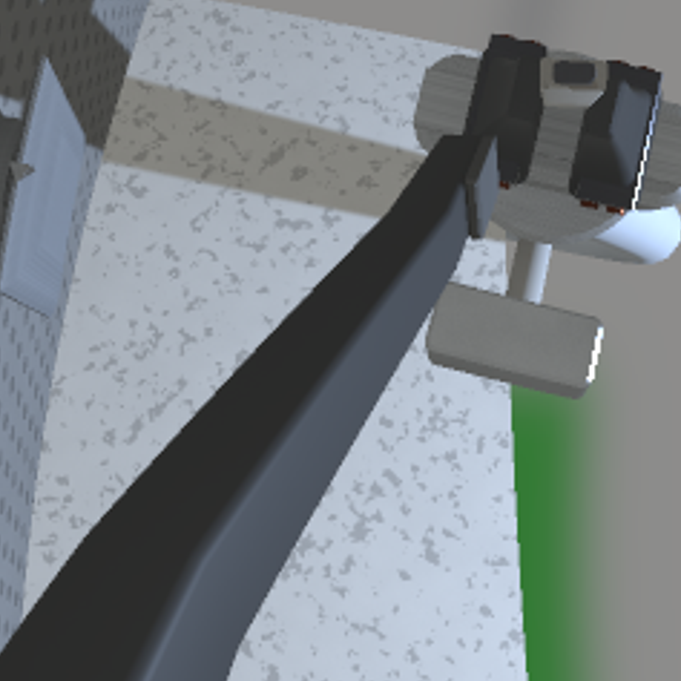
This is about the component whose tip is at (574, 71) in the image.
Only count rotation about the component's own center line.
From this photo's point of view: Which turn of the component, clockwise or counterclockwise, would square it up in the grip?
Clockwise
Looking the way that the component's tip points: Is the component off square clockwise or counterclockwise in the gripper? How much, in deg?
Clockwise, 10.3 degrees
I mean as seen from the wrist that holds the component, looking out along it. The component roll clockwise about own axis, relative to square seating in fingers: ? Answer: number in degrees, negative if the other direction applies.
10.3
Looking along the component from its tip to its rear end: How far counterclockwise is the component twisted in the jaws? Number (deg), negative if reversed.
10.3
